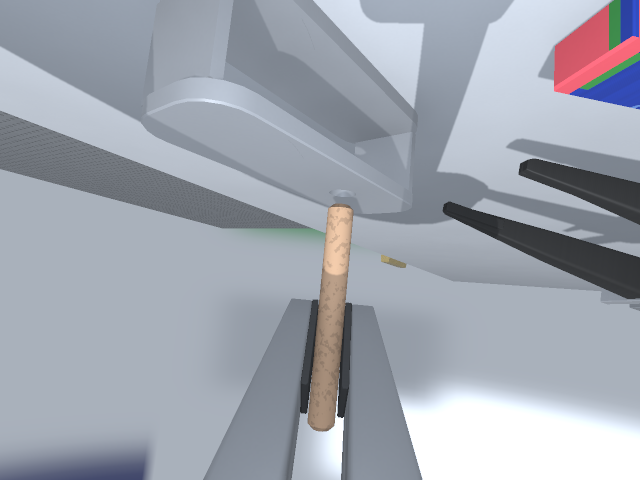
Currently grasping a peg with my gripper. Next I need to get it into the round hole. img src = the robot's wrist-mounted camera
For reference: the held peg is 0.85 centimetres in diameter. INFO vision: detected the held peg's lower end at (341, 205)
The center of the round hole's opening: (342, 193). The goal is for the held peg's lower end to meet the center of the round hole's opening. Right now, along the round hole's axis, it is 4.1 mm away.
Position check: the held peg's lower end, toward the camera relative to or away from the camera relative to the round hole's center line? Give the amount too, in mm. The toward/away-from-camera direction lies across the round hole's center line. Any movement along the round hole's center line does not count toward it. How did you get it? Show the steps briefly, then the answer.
Tip at (341, 205), round hole at (342, 193)
Gap along the axis ≈ 4.1 mm
Pushed straight in, it lands at (342, 193)
Its miss has a component of 0.1 px away from the camera
Scale that way ≈ 0.78 px/mm
Offset = 0.1 / 0.78 = 0.1 mm
So: away, 0.1 mm

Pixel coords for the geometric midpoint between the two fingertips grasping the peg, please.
(330, 317)

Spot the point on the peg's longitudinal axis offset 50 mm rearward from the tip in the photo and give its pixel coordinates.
(326, 359)

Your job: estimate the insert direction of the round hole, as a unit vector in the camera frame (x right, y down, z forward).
[0.09, -0.99, 0.11]

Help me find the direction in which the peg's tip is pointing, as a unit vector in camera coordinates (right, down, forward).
[0.10, -0.99, 0.11]

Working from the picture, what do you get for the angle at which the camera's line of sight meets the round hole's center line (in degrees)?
75°

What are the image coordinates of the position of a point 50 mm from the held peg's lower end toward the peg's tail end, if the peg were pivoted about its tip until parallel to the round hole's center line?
(327, 359)

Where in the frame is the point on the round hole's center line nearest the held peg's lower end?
(341, 205)
